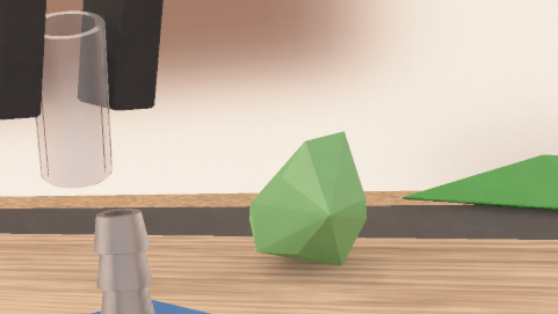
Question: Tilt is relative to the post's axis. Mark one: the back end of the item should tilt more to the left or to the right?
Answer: left

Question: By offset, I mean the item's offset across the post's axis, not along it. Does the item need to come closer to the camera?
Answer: Yes.

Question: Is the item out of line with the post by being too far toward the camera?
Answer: No

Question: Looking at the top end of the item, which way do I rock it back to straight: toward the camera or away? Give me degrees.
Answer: Away from the camera, 19°

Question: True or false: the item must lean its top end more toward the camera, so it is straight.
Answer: False

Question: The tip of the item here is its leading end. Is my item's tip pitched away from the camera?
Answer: Yes.

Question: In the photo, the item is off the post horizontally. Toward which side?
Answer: The left side

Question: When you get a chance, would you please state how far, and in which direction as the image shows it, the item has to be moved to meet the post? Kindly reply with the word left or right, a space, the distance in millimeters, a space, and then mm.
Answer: right 7.0 mm

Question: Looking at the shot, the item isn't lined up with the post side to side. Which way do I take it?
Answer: Right
